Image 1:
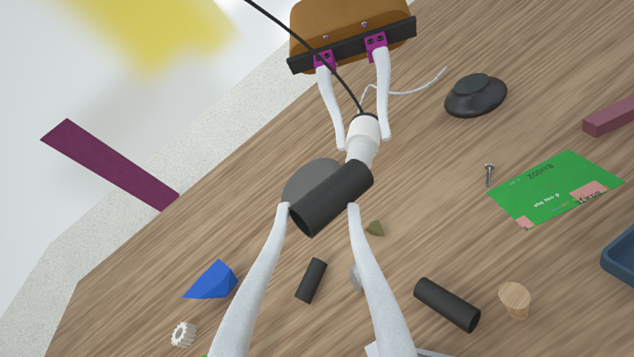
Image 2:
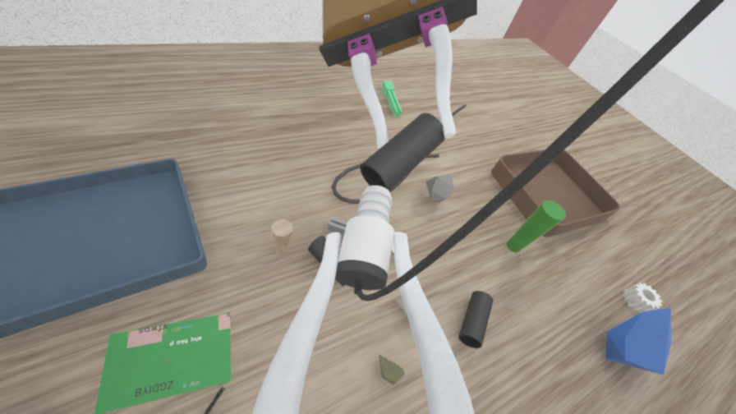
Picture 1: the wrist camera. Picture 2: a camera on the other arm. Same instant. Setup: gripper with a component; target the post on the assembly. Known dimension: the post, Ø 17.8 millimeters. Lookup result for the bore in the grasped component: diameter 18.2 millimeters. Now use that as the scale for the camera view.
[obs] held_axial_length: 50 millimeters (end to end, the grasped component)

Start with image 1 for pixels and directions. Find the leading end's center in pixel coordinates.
[360, 172]
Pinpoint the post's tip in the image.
[357, 168]
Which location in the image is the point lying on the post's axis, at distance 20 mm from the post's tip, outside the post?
[352, 190]
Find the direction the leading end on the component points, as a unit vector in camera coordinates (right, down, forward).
[0.73, -0.56, 0.38]
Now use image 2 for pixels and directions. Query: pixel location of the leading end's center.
[373, 179]
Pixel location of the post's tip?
[377, 193]
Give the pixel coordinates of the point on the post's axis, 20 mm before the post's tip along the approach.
[383, 165]
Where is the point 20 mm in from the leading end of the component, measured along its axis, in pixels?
[397, 158]
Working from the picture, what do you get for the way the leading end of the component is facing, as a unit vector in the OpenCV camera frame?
[-0.70, 0.64, -0.32]
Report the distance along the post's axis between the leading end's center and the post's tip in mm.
7.4 mm
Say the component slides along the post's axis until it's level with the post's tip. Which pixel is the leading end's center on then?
[370, 190]
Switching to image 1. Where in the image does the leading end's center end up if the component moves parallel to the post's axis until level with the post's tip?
[362, 165]
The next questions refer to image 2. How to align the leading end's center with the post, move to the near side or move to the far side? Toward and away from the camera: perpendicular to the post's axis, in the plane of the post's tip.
Far side
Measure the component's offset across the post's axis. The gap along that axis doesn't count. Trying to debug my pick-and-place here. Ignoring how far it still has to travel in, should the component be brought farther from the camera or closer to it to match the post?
Farther
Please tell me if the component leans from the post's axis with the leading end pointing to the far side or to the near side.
Far side
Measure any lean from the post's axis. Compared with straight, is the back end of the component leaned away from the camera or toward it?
Toward the camera
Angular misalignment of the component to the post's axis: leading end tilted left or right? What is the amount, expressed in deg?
33° left
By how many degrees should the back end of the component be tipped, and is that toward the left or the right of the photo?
33°, toward the left.
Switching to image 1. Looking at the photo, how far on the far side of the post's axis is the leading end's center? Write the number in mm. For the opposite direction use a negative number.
-3.4
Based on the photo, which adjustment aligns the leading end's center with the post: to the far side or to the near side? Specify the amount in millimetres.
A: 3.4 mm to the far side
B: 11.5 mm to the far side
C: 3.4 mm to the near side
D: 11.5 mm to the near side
A
